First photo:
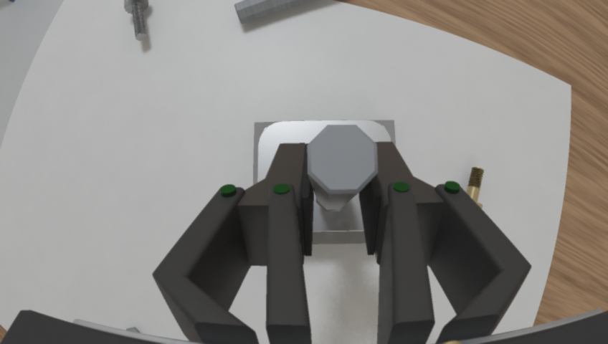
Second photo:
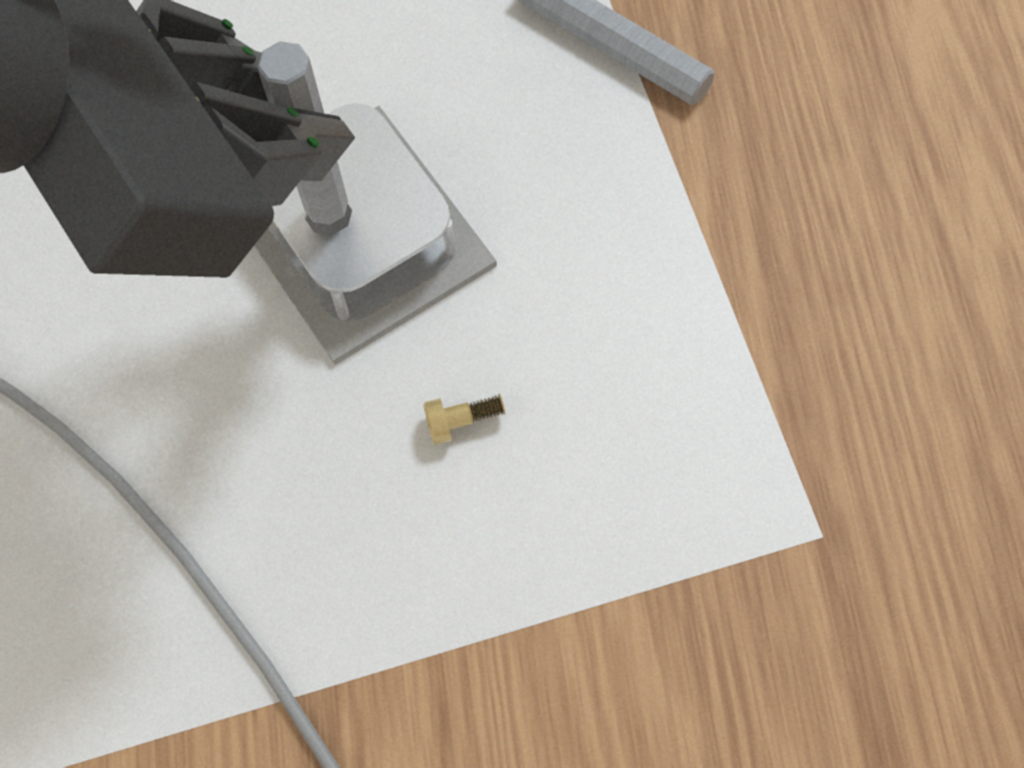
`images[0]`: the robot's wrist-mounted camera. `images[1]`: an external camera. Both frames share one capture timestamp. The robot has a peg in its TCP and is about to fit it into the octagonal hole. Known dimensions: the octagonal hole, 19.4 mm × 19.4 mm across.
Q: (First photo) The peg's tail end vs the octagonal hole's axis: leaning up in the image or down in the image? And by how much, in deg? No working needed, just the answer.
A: 0°
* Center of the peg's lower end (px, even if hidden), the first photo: (332, 193)
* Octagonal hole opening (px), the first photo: (332, 194)
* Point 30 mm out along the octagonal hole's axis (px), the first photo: (333, 190)
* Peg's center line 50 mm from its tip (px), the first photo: (335, 183)
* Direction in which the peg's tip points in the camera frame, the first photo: [0.06, 0.15, 0.99]
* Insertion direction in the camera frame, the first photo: [0.06, 0.15, 0.99]
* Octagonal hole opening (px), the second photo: (328, 214)
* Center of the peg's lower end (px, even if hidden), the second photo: (326, 206)
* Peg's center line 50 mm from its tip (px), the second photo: (307, 144)
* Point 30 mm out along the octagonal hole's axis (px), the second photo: (317, 178)
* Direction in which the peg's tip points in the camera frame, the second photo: [0.03, 0.38, 0.92]
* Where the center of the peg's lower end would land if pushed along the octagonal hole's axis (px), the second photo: (328, 214)
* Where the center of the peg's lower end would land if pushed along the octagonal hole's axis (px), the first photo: (332, 194)
